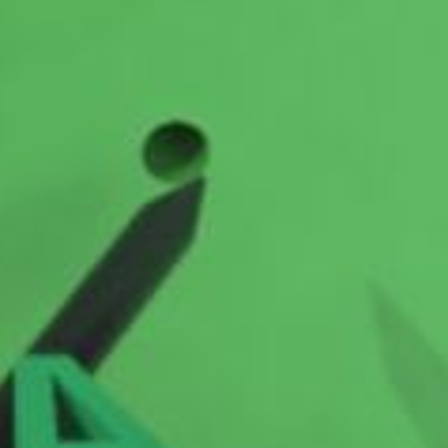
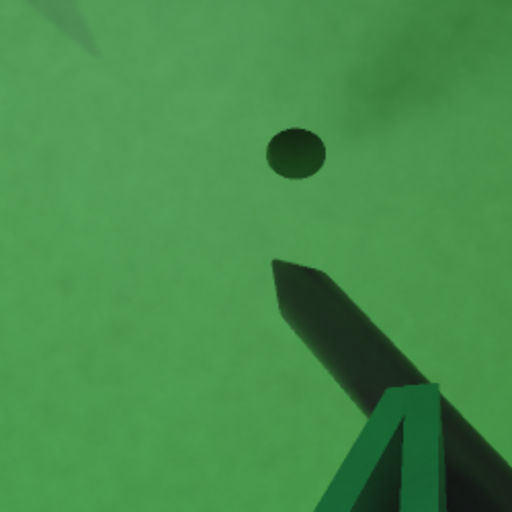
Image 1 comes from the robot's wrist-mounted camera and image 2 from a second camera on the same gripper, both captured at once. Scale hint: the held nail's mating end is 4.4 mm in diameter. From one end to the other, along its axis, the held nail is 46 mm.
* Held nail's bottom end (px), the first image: (202, 179)
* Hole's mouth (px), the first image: (175, 152)
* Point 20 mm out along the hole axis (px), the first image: (198, 272)
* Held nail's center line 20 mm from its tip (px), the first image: (82, 335)
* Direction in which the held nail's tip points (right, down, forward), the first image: [0.45, -0.53, 0.72]
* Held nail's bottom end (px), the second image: (275, 262)
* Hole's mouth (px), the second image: (296, 154)
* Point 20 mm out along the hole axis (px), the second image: (272, 308)
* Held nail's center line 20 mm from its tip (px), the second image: (380, 379)
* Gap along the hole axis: 11 mm
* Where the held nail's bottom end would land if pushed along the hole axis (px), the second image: (287, 182)
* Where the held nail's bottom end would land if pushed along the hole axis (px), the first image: (189, 118)
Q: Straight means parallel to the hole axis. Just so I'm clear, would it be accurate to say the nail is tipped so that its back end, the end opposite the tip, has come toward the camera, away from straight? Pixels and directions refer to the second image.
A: Yes
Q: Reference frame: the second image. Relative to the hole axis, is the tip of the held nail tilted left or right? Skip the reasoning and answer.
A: Left
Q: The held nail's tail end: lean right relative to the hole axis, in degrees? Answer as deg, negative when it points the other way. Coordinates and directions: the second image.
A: 24
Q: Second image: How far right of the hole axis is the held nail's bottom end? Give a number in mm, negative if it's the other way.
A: 0
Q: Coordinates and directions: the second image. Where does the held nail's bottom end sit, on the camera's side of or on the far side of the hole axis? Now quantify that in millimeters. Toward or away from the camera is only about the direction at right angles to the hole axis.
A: 3 mm to the far side
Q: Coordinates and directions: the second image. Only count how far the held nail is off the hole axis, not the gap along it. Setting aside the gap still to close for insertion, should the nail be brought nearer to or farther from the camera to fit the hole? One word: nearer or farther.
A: nearer
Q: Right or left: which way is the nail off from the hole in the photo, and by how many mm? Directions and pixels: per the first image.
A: Right, 2 mm
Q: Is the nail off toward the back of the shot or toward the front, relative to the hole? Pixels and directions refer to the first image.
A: Toward the front
